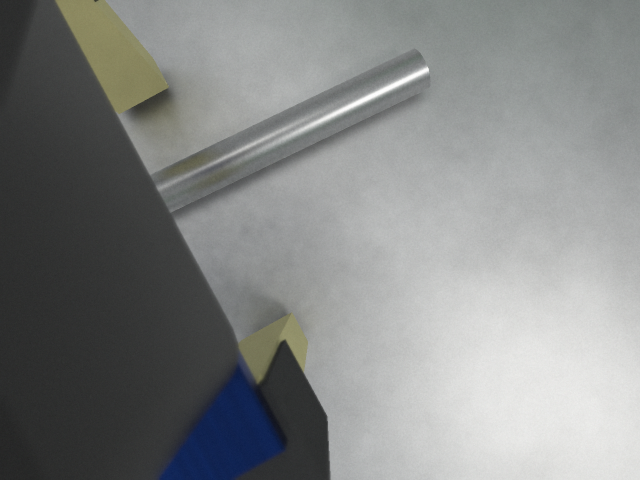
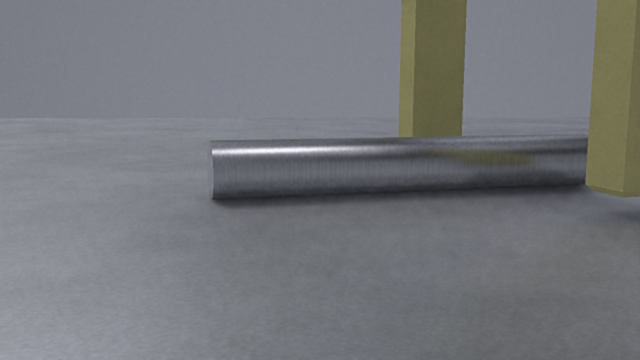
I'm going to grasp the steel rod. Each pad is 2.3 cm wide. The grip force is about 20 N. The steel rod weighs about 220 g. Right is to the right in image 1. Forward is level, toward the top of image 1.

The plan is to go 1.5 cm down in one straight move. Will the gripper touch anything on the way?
Yes.
